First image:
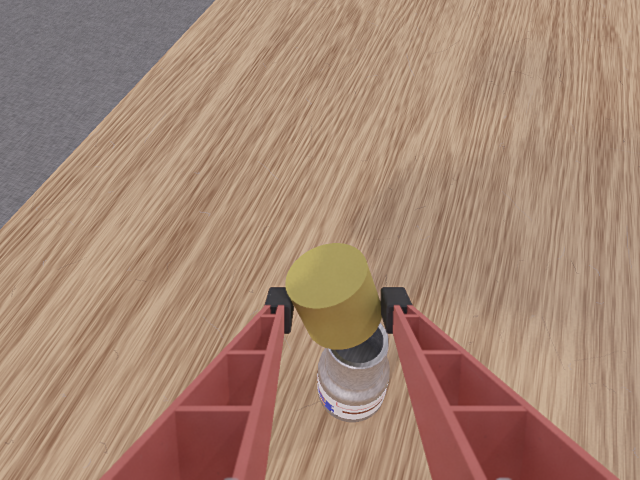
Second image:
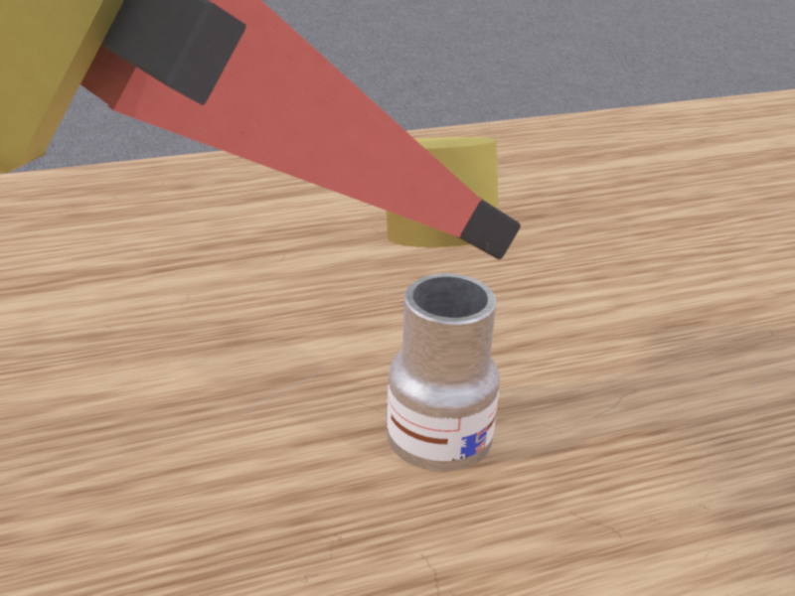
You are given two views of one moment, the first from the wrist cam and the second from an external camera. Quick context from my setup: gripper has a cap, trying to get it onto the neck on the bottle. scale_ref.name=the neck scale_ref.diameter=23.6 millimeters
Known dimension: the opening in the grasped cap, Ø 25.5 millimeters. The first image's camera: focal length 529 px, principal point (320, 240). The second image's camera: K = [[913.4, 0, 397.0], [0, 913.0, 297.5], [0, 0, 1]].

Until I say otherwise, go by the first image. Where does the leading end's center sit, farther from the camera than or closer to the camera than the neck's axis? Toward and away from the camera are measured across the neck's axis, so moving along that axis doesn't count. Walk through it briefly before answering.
The first image: leading end at (344, 316), neck at (358, 339)
The second image: leading end at (443, 236), neck at (450, 296)
Let g be the gap along the axis, d the offset away from the first image's camera, and s the offset to the right in the first image
s ≈ -6.0 mm
In the first image it looks 7.2 mm out along the axis: 0.47 g + 0.88 d + 0.03 s = 7.2
In the second image it looks 15.0 mm out along the axis: 0.84 g + 0.32 d - 0.44 s = 15.0
Solving: g = 14.5 mm, d = 0.7 mm
Answer: farther
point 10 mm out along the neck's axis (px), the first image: (359, 326)
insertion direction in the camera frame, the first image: [-0.01, 0.62, 0.78]
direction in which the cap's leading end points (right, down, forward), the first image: [0.29, 0.69, 0.66]
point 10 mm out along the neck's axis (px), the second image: (453, 263)
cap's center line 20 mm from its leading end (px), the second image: (440, 156)
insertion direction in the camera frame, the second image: [-0.03, 0.84, 0.55]
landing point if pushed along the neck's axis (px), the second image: (439, 284)
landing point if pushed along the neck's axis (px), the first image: (342, 335)
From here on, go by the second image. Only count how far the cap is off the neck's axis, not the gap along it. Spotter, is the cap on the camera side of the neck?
No
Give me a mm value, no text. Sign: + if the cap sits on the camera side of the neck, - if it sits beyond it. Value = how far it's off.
-5.3
